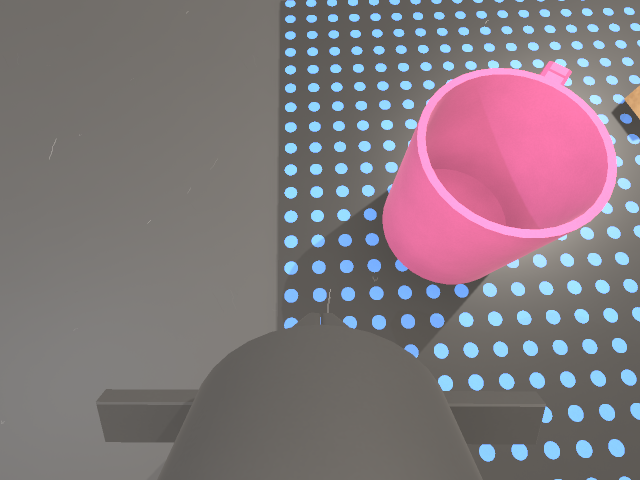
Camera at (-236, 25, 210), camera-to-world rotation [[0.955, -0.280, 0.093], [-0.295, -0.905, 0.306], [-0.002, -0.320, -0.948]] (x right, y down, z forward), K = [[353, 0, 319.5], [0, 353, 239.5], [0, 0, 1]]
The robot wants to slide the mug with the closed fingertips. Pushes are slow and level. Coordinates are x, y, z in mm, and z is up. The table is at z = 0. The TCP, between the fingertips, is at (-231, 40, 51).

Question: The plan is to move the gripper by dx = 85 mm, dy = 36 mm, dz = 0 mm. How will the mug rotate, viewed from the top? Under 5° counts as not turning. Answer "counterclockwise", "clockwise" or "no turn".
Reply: no turn

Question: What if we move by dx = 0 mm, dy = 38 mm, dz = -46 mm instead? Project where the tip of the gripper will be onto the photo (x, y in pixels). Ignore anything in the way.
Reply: (301, 266)

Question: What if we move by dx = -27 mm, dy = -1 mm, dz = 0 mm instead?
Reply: (261, 343)

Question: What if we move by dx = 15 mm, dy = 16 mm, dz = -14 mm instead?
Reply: (339, 283)

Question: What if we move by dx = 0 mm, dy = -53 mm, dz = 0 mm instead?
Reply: (360, 452)
